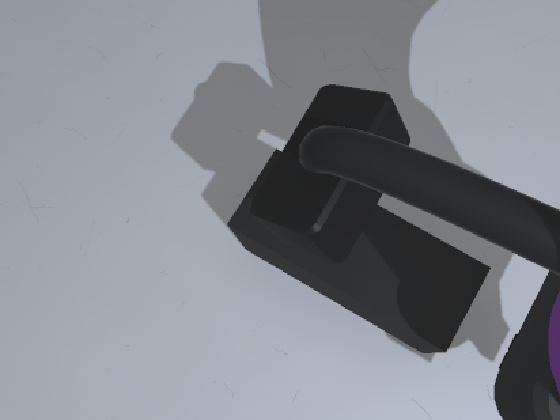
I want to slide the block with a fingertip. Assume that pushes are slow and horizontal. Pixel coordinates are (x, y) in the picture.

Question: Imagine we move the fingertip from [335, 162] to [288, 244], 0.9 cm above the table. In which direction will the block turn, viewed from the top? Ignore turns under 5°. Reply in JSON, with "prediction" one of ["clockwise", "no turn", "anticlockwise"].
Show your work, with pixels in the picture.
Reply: In the picture, it goes mostly down.
The center of mass is at [354, 257]. Projected to the push's height, it's at [352, 264].
The push's line passes left of the center of mass.
Pushing down, left of the center of mass, turns it counterclockwise.
Answer: {"prediction": "anticlockwise"}
